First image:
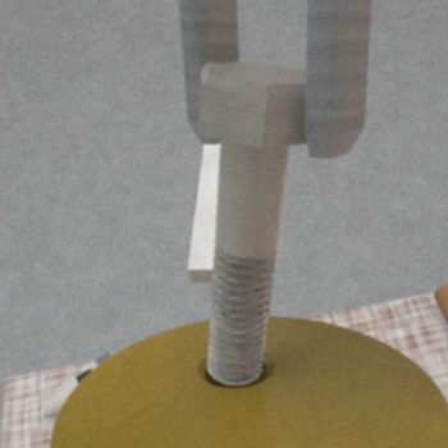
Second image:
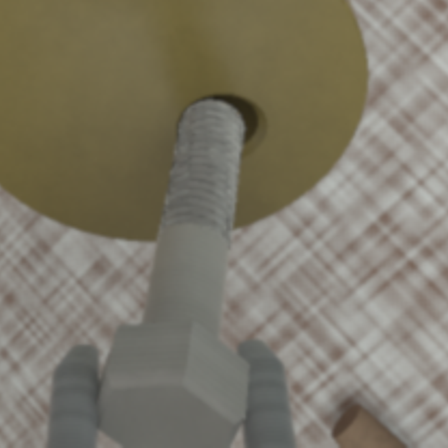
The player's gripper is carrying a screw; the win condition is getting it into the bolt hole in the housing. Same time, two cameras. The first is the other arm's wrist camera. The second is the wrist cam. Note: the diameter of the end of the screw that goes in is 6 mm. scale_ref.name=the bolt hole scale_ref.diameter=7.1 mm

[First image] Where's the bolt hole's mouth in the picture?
(236,366)
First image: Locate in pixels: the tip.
(234,368)
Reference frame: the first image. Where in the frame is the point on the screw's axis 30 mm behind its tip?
(261,72)
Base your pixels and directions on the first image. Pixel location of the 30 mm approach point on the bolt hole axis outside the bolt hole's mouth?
(220,72)
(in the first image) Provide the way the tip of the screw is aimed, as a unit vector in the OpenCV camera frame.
[-0.09, 0.84, 0.54]
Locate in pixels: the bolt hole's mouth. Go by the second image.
(221,128)
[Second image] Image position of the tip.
(212,123)
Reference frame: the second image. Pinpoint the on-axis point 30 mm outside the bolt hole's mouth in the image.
(256,437)
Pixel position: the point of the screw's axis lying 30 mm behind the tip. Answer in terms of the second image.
(164,427)
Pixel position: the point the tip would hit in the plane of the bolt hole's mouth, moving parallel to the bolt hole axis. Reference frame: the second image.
(212,119)
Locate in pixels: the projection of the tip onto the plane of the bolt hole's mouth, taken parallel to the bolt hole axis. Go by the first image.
(234,373)
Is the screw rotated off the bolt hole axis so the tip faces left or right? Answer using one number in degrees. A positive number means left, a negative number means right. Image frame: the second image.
-10
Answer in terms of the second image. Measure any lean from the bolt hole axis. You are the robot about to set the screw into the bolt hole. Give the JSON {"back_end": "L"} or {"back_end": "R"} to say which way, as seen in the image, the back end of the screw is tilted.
{"back_end": "L"}
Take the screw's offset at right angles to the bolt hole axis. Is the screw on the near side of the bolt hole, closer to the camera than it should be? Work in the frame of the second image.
Yes
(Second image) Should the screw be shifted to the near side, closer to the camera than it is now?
No
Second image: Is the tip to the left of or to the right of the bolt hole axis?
left
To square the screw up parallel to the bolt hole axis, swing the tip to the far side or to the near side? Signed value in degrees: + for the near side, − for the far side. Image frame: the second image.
+2
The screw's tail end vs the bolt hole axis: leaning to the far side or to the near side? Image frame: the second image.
near side
